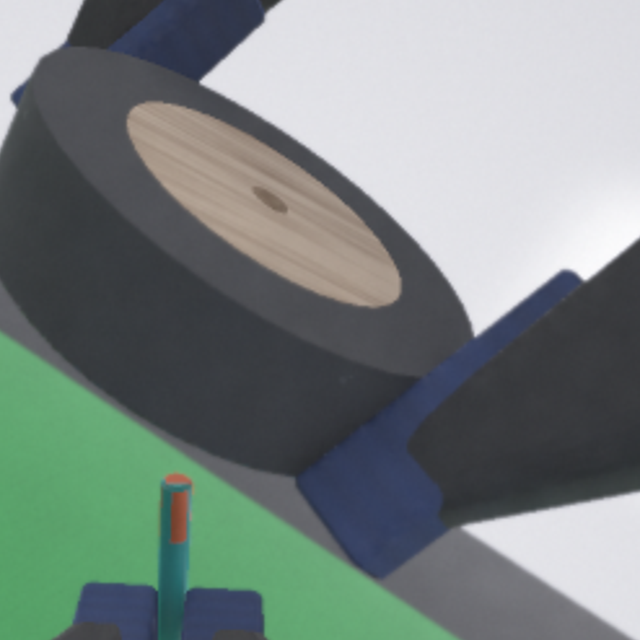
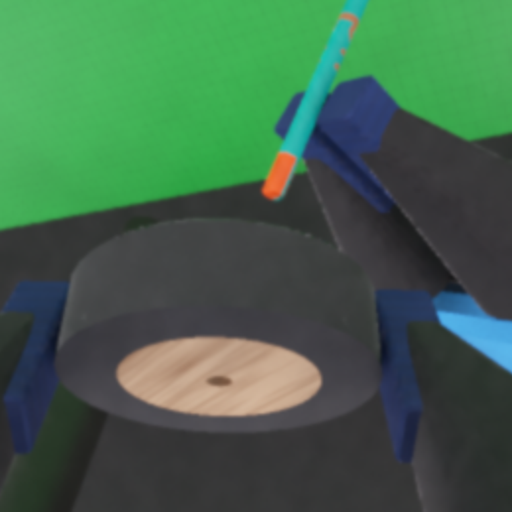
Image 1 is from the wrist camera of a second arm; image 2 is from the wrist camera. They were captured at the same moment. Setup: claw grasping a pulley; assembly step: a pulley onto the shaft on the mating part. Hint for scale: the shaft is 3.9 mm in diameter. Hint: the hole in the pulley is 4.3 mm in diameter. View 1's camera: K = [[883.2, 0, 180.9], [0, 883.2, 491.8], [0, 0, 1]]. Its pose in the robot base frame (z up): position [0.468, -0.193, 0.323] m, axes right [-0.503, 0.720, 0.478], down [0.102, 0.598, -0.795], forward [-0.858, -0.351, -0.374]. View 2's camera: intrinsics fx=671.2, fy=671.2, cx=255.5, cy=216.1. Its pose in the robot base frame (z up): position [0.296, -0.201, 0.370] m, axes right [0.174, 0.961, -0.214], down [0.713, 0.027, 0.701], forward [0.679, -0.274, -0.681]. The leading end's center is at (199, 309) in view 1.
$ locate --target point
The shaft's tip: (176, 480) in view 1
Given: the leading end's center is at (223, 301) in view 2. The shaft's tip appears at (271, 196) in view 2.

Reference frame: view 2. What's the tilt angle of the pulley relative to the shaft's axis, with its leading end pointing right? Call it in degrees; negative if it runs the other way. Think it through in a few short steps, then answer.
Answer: Leading end at (223, 301)
10 mm back along its center line: (220, 357)
If it were straight, that would be at (199, 357)
The difference has a component of 19.5 px right
At about 6.14 px/mm, that's 19.5 / 6.14 = 3.2 mm
Its tail end leans asin(3.2 / 10) = 19° that way, so its leading end points left
=> -19
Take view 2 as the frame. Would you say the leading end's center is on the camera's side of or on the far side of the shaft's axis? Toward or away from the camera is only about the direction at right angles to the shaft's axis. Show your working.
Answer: View 2: leading end at (223, 301), shaft at (271, 196)
View 1: leading end at (199, 309), shaft at (176, 480)
Let g be the gap along the axis, d the offset away from view 2's camera, and s the offset to the right in view 2
s ≈ -0.3 mm
In view 2 it looks 19.6 mm out along the axis: 0.95 g + 0.31 d = 19.6
In view 1 it looks 1.7 mm across the axis (right is positive): -0.88 d + 0.48 s = 1.7
Solving: g = 21.3 mm, d = -2.1 mm
=> Camera's side
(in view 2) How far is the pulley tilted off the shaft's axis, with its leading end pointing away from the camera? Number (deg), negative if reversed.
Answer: 22
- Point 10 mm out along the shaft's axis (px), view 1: (179, 406)
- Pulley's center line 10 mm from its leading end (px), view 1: (248, 233)
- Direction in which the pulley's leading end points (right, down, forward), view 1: [-0.49, 0.65, 0.58]
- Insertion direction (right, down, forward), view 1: [-0.04, 0.83, 0.56]
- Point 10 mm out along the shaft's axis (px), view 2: (250, 245)
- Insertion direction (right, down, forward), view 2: [0.39, -0.88, 0.27]
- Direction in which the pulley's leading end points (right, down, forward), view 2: [0.02, -0.82, 0.58]
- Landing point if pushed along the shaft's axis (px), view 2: (271, 192)
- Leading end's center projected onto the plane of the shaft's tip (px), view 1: (191, 474)
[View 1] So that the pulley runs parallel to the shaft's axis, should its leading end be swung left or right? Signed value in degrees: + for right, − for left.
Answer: 27
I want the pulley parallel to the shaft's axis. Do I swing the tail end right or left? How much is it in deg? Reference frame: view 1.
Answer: Left, 27°
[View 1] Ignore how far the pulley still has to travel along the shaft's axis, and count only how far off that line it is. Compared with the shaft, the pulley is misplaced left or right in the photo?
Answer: Right
